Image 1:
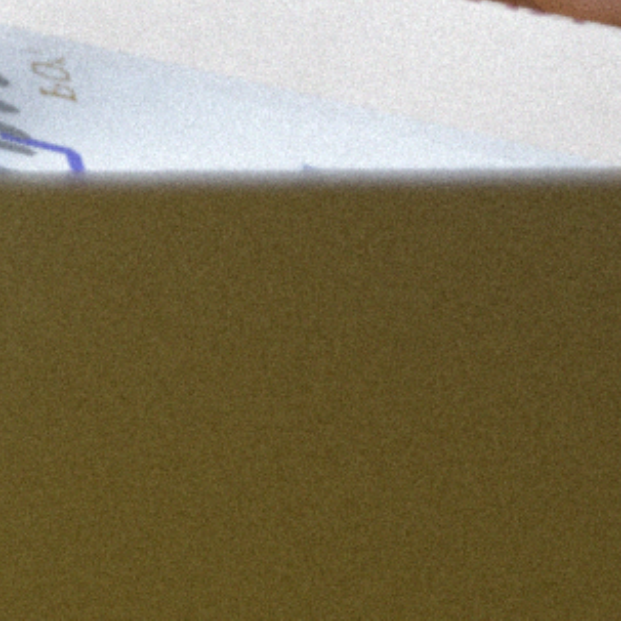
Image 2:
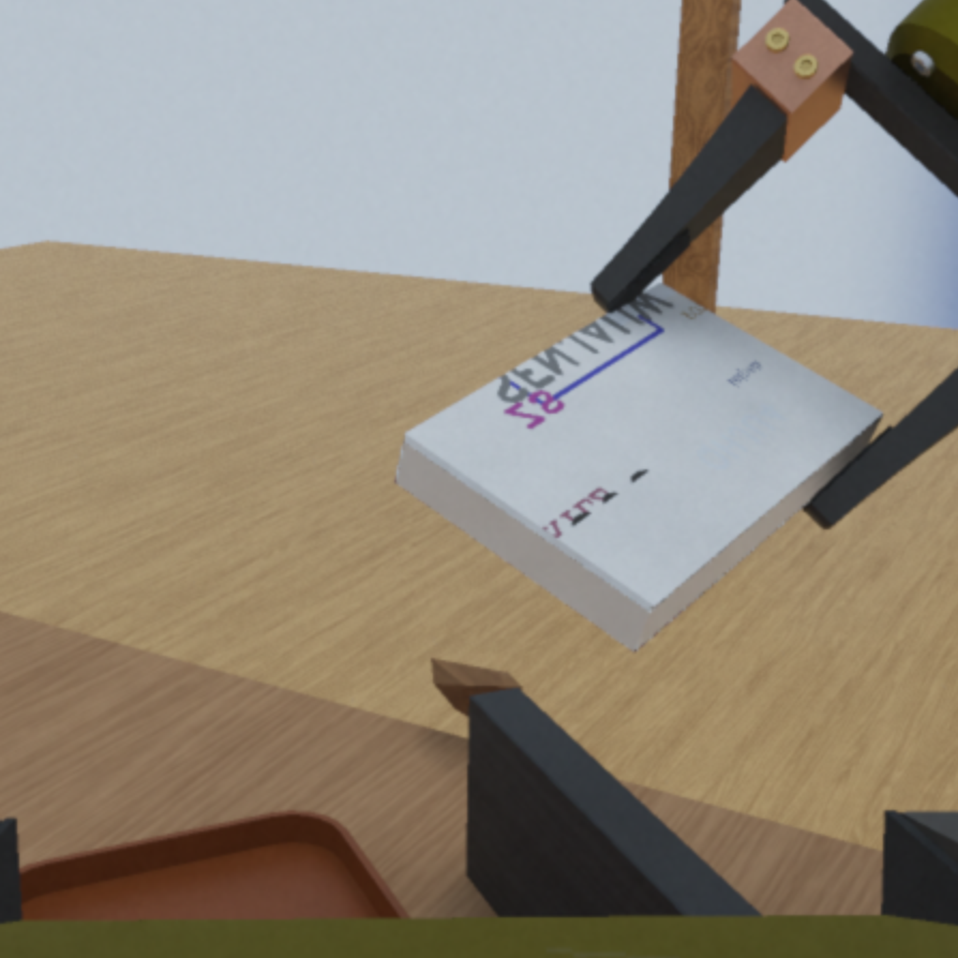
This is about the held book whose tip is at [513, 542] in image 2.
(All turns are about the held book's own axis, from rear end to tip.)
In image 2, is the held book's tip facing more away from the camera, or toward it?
Toward

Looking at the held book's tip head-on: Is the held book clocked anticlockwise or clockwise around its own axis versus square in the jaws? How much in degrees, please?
Anticlockwise, 15.3 degrees

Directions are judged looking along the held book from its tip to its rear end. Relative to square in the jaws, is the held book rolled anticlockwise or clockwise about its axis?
Anticlockwise

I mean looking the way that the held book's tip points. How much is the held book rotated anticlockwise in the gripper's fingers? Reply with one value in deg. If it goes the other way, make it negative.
-15.3

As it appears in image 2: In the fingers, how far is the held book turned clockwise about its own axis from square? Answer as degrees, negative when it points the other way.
-15.3
